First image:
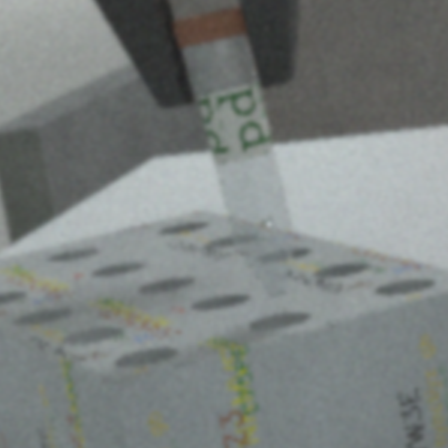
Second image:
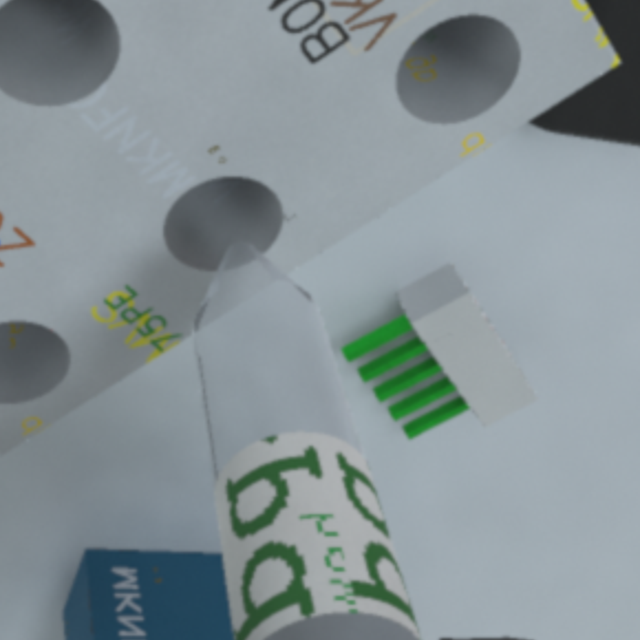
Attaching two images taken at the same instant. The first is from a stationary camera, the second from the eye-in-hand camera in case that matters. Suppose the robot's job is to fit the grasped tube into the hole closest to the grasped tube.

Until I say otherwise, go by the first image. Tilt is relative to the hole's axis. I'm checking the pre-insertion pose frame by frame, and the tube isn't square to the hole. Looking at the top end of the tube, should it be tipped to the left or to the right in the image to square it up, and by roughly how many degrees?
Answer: To the right, about 4°

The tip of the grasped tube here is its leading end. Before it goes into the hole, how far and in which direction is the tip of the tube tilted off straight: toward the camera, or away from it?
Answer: 4° toward the camera

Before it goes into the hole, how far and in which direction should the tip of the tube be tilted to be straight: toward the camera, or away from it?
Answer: 4° away from the camera

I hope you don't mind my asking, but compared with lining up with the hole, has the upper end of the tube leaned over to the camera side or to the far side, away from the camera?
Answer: Far side

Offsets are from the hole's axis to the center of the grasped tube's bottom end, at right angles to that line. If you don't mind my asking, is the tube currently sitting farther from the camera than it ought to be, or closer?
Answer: farther

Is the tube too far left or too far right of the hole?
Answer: right
